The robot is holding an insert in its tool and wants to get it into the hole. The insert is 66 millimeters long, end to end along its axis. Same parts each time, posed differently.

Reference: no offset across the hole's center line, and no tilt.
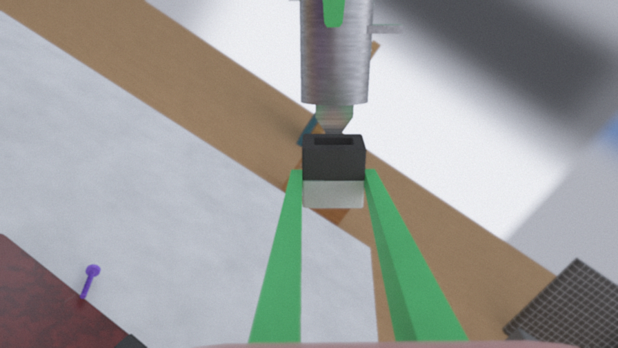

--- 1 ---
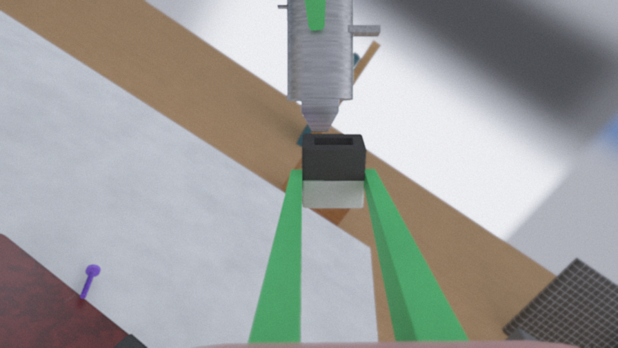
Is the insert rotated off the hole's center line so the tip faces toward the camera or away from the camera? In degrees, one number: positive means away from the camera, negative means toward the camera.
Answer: -24.8

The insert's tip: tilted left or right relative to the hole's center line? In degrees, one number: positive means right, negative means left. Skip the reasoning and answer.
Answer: 1.0

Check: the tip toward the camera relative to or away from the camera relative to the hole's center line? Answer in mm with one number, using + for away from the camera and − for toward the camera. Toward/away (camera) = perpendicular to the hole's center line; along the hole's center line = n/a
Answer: -2.1

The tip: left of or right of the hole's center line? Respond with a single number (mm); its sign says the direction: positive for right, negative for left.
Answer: -4.8

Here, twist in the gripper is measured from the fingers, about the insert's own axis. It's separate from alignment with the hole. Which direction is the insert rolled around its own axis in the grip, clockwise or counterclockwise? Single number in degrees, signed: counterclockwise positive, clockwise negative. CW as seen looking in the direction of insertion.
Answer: 0.1

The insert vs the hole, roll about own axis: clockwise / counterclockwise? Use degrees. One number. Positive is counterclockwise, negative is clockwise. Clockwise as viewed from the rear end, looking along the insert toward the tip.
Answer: 0.0
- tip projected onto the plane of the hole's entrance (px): (320, 142)
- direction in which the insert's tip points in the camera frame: [0.00, 1.00, 0.01]
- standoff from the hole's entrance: 4.2 mm

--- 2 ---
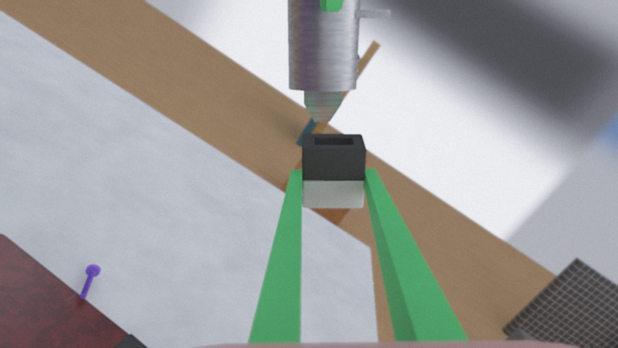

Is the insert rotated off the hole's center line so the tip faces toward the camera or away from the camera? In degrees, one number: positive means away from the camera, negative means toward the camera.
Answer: -3.5

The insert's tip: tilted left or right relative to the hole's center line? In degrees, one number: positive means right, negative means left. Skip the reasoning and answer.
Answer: -0.2

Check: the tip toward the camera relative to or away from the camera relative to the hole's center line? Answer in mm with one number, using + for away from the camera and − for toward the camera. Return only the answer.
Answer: -0.2

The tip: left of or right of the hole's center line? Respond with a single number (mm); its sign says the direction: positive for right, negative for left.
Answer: -4.2

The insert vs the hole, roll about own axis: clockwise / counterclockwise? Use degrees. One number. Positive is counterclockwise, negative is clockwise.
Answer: 2.2
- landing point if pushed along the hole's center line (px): (321, 140)
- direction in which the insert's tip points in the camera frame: [0.00, 0.93, 0.38]
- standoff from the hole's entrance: 7.6 mm

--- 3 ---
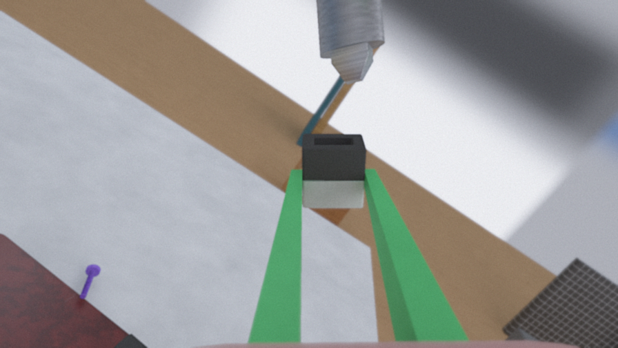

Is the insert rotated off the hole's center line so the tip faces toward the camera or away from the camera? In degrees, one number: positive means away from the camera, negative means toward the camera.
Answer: -32.8

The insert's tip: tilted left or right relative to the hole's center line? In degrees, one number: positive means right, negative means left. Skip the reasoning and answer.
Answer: 5.8

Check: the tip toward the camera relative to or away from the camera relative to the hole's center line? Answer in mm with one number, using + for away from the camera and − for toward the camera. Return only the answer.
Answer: -0.1

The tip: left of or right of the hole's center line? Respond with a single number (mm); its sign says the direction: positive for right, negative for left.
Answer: 6.5

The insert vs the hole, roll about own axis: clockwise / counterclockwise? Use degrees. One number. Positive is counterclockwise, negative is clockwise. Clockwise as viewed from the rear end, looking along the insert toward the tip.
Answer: -23.7
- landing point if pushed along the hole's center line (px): (351, 141)
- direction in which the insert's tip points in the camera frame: [0.06, 0.99, -0.13]
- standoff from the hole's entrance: 21.8 mm

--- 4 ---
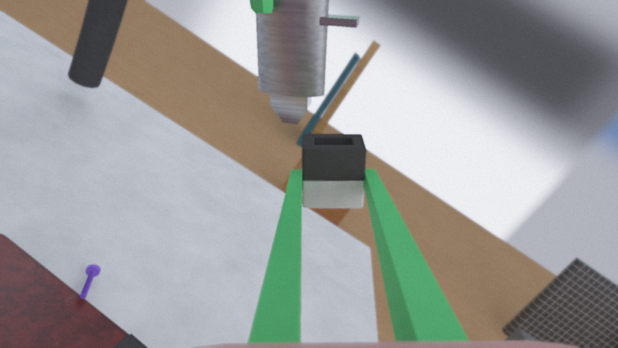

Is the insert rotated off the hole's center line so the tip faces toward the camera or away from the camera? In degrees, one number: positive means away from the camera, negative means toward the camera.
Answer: 5.3

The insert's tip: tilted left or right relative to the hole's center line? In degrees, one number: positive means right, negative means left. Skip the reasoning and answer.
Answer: -1.7

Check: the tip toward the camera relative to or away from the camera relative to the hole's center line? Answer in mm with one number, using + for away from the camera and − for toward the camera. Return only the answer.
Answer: 0.6

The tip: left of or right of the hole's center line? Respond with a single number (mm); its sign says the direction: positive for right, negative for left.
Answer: -15.3

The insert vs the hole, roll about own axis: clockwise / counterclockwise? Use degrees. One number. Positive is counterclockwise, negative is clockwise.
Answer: -12.2
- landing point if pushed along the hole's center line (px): (291, 140)
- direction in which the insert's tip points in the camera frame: [-0.02, 0.86, 0.52]
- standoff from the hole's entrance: 7.1 mm

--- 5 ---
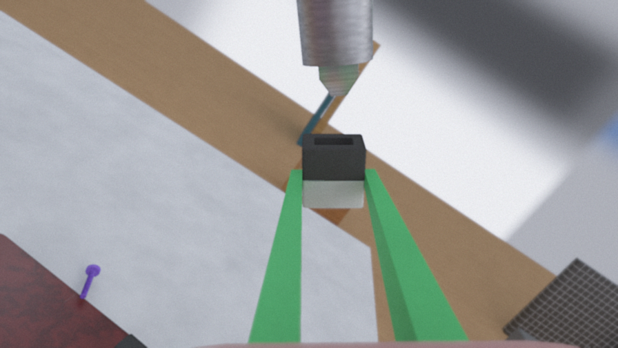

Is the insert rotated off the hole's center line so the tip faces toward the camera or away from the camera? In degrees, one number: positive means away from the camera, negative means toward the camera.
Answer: 4.8

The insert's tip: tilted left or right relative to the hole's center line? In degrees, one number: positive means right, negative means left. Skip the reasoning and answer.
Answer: 4.6

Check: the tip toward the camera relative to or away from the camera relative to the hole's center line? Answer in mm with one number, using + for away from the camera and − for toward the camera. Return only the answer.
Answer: -0.3

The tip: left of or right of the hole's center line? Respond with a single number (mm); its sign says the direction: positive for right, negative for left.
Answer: 1.7

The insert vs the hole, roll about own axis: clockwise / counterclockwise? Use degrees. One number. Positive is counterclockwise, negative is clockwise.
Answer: 0.0
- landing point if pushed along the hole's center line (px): (338, 141)
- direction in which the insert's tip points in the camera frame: [0.09, 0.86, 0.50]
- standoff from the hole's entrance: 17.3 mm

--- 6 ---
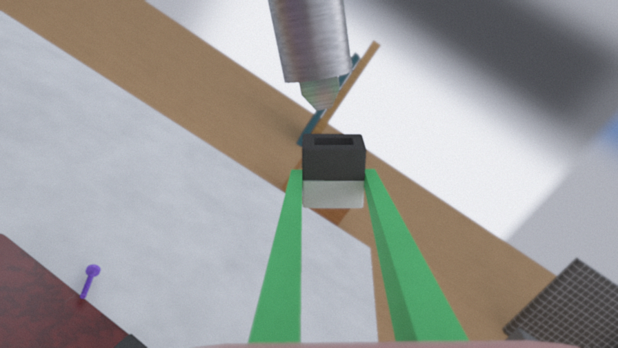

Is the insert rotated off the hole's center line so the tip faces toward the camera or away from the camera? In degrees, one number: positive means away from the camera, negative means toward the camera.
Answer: 1.3

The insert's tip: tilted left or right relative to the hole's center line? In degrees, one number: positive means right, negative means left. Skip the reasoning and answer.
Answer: 9.8

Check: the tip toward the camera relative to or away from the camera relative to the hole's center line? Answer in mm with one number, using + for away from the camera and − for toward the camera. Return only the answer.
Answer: -0.3

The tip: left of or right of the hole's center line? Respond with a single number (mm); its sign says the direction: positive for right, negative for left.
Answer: -3.8

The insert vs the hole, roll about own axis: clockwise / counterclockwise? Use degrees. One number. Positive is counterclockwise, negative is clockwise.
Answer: -0.9
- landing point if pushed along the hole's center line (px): (323, 140)
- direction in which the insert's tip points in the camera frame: [0.18, 0.88, 0.44]
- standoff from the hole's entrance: 12.3 mm

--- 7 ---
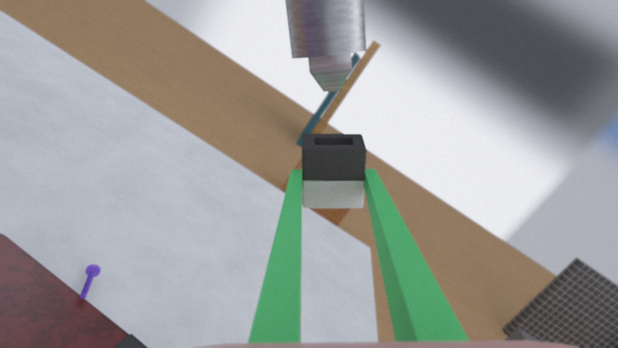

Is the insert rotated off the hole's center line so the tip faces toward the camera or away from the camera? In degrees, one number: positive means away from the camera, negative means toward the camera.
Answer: -4.3

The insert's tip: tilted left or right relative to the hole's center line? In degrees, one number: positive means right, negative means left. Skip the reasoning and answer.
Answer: 6.1

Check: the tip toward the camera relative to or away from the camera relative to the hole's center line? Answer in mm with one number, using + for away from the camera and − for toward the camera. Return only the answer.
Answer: -9.0

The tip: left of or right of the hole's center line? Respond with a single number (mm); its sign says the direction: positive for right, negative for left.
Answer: -0.8

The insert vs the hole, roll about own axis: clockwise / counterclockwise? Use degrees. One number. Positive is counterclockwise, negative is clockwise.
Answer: 0.1
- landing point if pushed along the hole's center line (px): (330, 150)
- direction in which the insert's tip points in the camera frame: [0.11, 0.93, 0.36]
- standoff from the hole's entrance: 20.8 mm
